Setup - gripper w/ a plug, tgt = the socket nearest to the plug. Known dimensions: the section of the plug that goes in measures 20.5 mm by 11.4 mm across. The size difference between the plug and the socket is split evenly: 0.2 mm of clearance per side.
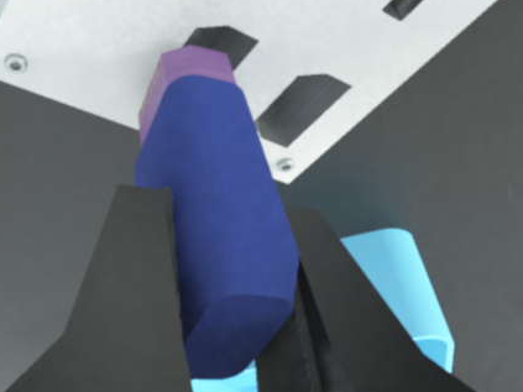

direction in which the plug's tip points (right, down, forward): [-0.14, -0.67, 0.73]
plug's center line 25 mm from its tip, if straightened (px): (187, 197)
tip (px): (177, 91)
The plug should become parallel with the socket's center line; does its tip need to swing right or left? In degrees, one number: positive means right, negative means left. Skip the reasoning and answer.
4
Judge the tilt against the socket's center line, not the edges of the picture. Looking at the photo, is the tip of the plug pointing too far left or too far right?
It's pointing too far left.
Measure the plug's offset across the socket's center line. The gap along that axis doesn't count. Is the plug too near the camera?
No
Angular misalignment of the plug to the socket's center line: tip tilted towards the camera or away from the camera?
away
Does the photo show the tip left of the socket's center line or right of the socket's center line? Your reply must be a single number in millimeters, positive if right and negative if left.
-4.9
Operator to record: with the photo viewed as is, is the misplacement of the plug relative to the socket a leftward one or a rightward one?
Leftward
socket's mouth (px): (201, 68)
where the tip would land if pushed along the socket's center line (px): (177, 80)
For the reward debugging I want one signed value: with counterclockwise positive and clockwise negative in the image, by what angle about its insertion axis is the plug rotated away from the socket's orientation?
11°
